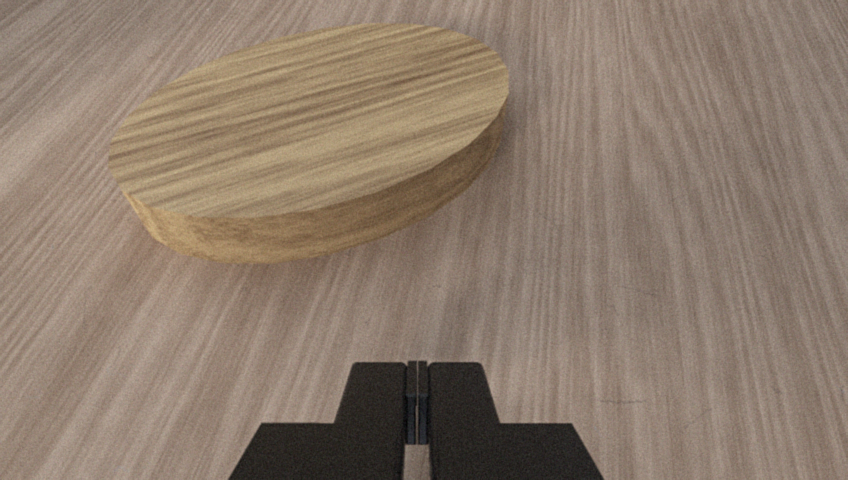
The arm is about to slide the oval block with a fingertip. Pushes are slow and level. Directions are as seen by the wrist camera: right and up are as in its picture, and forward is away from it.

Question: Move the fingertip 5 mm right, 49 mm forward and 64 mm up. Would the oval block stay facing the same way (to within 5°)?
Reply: No

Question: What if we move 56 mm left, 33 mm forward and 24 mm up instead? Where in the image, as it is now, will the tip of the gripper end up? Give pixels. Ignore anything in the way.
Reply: (235, 273)

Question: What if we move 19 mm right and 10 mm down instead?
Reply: (496, 421)
